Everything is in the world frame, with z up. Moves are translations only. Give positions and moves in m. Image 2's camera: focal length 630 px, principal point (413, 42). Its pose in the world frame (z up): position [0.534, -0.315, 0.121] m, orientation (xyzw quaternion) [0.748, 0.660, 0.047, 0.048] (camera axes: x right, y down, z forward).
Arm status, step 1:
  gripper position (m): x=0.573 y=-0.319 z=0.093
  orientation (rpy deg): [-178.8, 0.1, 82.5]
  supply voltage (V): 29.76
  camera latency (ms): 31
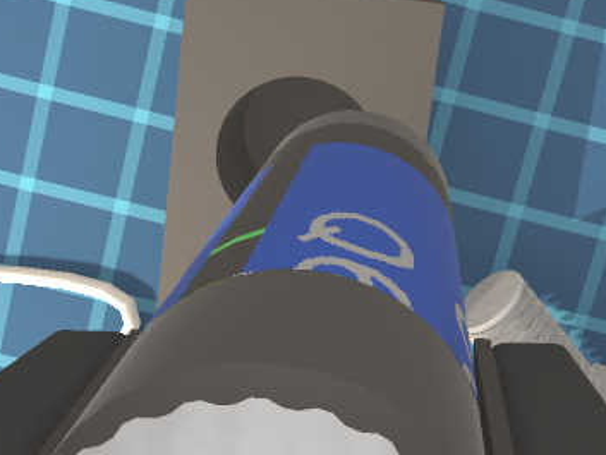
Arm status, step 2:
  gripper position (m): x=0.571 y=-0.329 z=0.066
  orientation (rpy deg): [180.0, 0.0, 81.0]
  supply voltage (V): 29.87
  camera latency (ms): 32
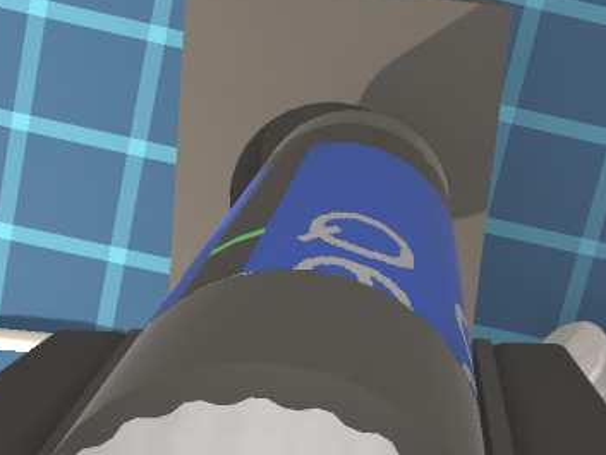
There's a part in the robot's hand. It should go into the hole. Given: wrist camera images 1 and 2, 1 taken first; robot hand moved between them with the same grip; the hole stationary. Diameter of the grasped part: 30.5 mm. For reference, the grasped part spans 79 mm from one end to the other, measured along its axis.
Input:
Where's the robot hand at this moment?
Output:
x=0.571 y=-0.329 z=0.066
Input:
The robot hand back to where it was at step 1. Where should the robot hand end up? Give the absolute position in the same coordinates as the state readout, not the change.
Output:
x=0.573 y=-0.319 z=0.093
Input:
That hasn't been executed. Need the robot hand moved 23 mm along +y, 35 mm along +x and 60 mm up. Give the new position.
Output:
x=0.606 y=-0.306 z=0.126
